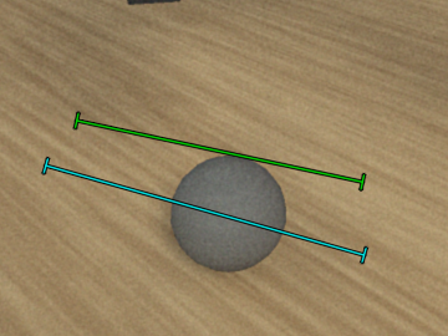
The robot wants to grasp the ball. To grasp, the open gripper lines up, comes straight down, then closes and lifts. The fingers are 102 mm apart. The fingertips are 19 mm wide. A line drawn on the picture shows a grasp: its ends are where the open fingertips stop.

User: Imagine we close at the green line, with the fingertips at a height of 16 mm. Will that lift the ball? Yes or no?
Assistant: No
